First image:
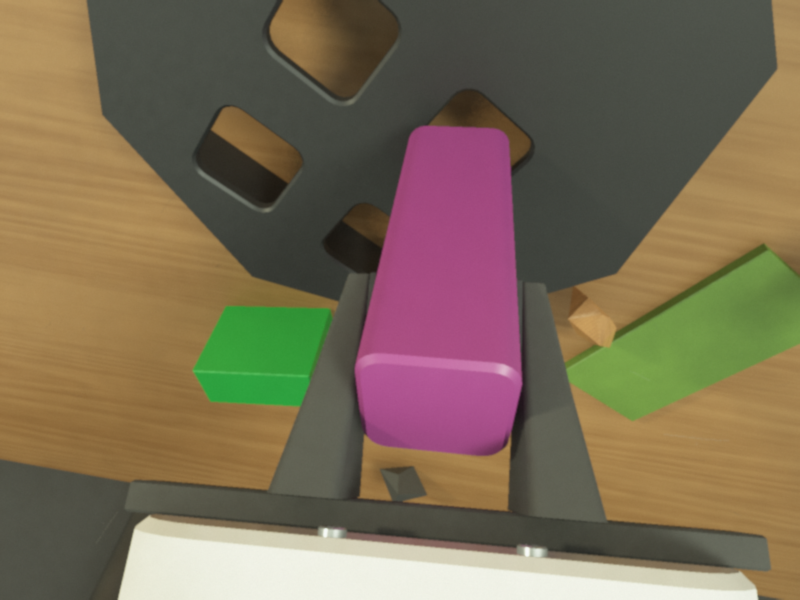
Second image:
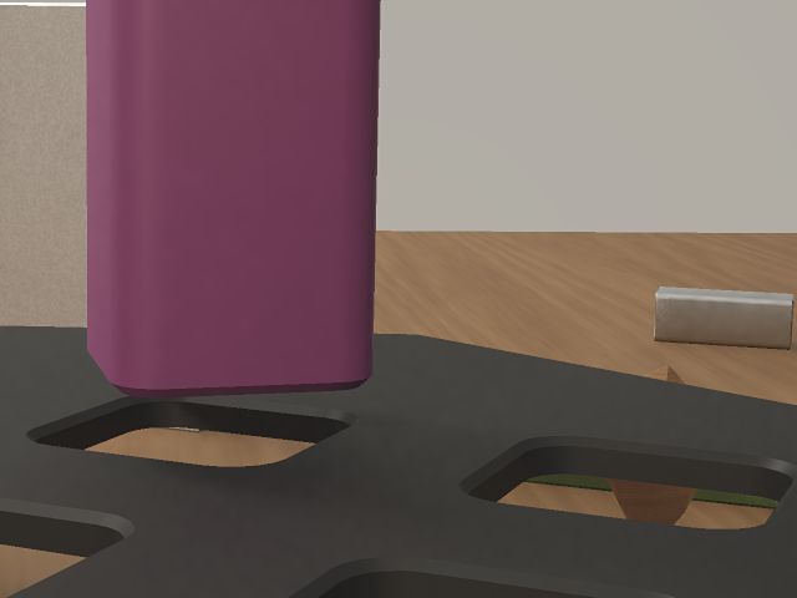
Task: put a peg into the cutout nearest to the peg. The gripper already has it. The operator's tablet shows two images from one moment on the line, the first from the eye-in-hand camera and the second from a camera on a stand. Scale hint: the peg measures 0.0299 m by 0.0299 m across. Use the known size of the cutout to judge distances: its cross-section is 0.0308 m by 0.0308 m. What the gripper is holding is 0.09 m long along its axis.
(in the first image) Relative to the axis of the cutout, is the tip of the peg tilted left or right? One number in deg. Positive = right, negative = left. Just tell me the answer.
0

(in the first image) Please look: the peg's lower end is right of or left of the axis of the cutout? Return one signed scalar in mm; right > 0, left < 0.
-3.5

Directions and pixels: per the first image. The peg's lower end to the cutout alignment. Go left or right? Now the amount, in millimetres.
Right, 3.5 mm

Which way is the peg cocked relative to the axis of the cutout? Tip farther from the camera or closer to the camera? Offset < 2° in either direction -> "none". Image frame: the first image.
none

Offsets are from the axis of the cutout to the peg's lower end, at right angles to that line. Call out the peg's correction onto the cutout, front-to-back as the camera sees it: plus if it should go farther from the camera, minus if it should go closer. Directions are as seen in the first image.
-2.7 mm

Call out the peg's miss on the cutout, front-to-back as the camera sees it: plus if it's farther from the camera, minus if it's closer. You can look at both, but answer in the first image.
+2.7 mm

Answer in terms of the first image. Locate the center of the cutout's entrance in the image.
[469, 152]

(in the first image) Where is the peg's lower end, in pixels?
[456, 170]

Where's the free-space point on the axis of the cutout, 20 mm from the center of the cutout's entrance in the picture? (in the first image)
[467, 185]

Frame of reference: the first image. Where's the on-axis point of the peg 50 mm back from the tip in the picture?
[447, 275]

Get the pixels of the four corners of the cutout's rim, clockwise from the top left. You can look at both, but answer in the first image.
[467, 83], [539, 148], [471, 209], [402, 155]

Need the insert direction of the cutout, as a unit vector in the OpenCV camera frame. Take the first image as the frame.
[0.12, -0.69, 0.72]

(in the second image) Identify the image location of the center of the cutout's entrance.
[197, 425]

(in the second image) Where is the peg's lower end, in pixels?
[225, 370]

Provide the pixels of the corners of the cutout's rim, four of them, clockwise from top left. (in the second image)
[14, 438], [150, 390], [365, 414], [254, 469]

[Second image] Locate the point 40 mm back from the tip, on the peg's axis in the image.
[228, 26]

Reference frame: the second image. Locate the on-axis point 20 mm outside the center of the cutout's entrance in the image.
[198, 260]

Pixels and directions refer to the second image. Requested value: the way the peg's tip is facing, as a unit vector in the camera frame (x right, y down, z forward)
[-0.02, 0.99, 0.15]

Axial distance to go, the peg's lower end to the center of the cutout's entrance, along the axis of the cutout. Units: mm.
7.3 mm

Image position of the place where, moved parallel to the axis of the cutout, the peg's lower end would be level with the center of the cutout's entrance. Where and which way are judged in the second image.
[225, 431]

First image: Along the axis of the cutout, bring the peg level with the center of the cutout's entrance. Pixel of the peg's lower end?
[457, 159]

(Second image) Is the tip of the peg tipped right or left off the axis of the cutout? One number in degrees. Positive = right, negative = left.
0
